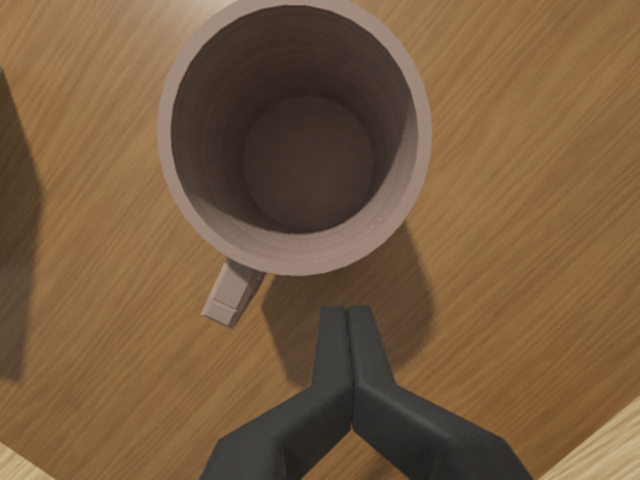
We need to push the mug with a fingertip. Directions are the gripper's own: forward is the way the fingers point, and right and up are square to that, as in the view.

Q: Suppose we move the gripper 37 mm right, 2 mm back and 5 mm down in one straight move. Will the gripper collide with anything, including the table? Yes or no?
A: No
